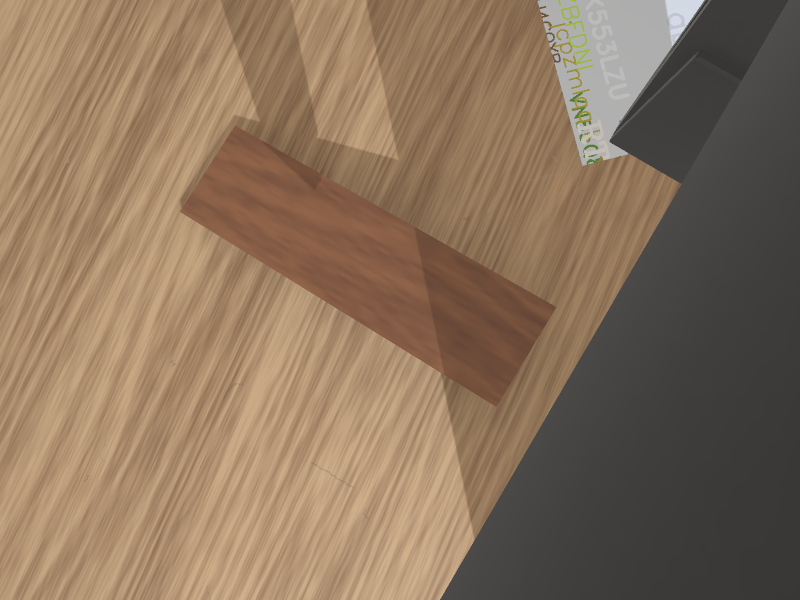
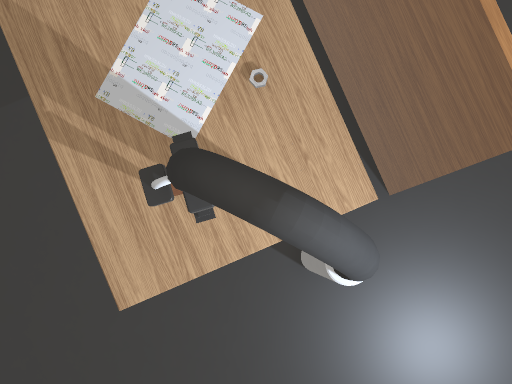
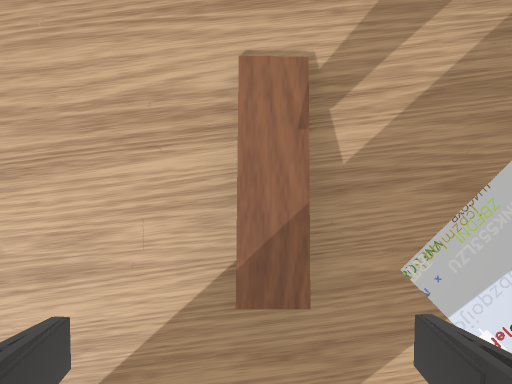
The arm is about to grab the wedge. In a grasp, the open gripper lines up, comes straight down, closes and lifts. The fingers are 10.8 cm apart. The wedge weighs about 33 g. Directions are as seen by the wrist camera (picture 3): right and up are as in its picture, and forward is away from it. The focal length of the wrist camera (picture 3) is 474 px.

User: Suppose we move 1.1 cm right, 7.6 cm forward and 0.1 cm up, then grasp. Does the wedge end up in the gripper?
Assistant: Yes.

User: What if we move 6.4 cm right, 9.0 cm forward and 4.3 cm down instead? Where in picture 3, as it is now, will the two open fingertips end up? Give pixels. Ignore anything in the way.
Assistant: [267, 371] and [480, 369]

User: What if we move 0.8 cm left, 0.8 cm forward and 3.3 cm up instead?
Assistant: [56, 234] and [381, 233]
